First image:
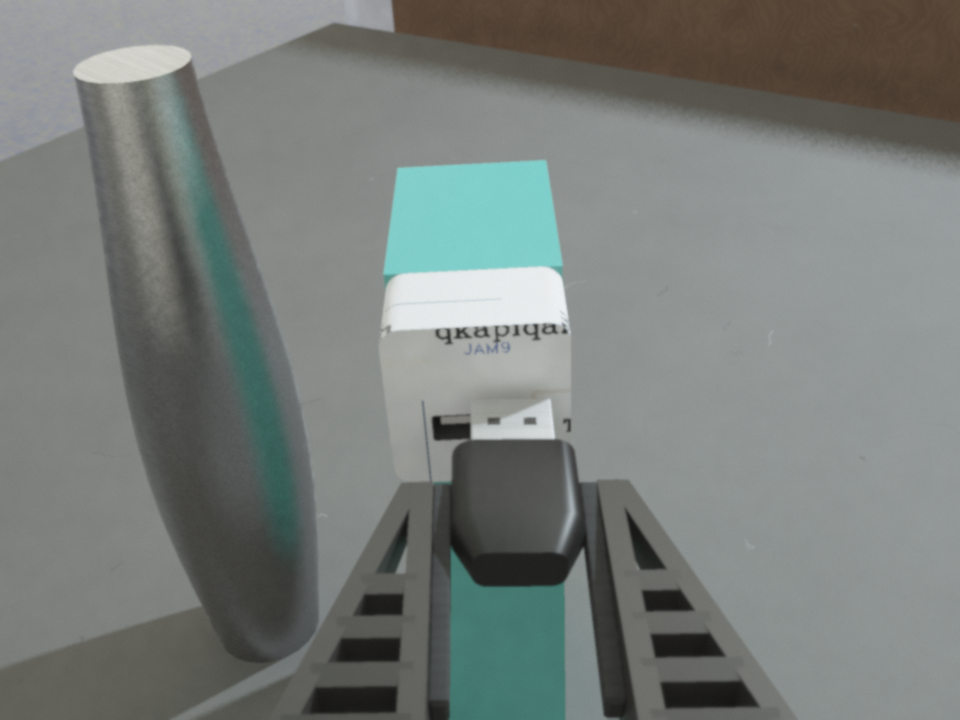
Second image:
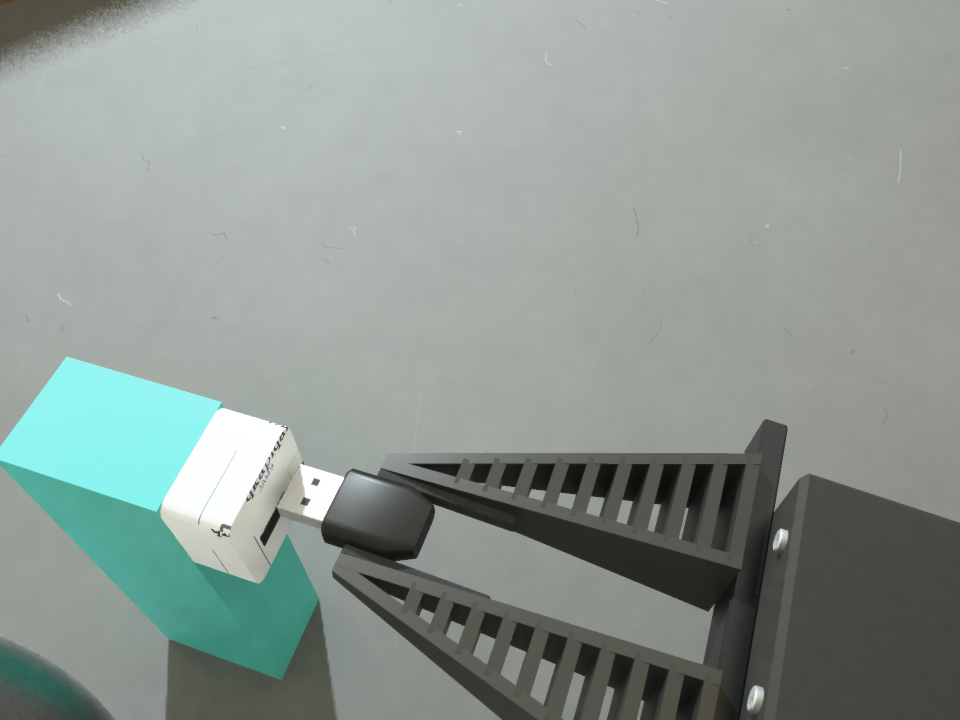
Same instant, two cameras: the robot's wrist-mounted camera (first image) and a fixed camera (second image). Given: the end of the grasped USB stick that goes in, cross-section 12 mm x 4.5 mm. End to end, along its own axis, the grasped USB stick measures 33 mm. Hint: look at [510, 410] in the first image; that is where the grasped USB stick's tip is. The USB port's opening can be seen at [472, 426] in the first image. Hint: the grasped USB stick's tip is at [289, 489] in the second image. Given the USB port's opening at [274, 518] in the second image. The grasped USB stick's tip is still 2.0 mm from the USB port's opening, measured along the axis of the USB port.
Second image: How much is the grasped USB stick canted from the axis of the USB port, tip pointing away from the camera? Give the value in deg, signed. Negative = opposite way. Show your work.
If it were straight, the grasped USB stick would be seen about 68° from end-on
It's seen about 68° from end-on
Its back end leans 68 - 68 = 0°
=> 0
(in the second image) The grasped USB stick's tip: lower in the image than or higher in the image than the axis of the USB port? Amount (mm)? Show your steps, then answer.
Tip at [289, 489], USB port at [274, 518]
Gap along the axis ≈ 2.0 mm
Pushed straight in, it lands at [282, 487]
Its miss has a component of 32.3 px up in the image
Scale that way ≈ 4.45 px/mm
Offset = 32.3 / 4.45 = 7.3 mm
=> 7.3 mm higher
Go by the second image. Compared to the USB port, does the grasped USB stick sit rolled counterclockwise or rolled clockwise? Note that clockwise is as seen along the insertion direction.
Clockwise
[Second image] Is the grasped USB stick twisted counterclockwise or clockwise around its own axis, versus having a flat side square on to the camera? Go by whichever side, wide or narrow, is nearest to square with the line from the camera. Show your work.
Across its tip, its midline runs from [277, 511] to [301, 468]
Square to the camera, that would run from [281, 515] to [298, 464]
So it's rolled about 25° clockwise
=> Clockwise
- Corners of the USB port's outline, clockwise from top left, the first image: [430, 415], [511, 412], [512, 437], [433, 441]
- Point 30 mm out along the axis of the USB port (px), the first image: [473, 566]
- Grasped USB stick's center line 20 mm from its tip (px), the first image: [515, 498]
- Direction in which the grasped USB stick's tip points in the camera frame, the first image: [-0.01, -0.56, 0.83]
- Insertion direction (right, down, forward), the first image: [-0.01, -0.56, 0.83]
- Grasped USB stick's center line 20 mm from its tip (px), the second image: [370, 514]
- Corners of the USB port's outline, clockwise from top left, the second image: [284, 490], [288, 500], [264, 547], [259, 538]
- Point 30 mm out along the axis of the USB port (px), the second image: [394, 557]
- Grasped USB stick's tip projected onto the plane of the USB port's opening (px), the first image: [509, 402]
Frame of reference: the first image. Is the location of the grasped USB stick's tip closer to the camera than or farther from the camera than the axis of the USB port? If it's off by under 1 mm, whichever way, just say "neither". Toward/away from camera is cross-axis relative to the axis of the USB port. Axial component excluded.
Closer
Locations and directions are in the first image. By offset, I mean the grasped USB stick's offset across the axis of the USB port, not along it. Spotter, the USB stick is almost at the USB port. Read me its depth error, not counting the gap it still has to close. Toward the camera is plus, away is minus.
+4.6 mm
